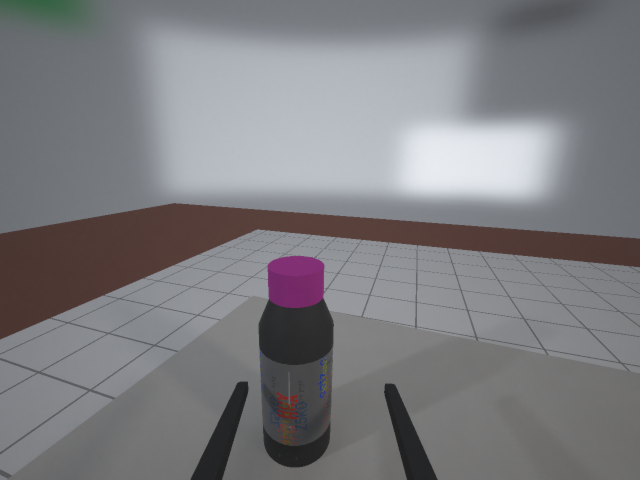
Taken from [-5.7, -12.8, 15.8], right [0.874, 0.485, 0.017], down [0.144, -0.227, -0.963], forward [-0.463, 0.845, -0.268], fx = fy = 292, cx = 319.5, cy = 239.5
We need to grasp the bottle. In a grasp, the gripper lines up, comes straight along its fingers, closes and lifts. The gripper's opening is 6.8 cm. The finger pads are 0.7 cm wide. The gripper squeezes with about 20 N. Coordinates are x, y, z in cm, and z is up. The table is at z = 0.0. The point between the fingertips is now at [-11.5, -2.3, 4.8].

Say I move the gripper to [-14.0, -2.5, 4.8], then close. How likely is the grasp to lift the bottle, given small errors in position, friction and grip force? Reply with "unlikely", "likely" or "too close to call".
too close to call

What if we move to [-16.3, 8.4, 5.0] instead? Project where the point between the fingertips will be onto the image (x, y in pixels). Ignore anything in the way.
[328, 285]

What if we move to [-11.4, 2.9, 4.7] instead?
[357, 336]

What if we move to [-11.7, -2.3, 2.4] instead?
[313, 424]

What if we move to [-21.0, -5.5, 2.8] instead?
[145, 389]

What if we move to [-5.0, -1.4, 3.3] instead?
[455, 458]

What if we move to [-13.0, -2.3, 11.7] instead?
[290, 251]

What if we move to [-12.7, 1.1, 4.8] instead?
[327, 343]
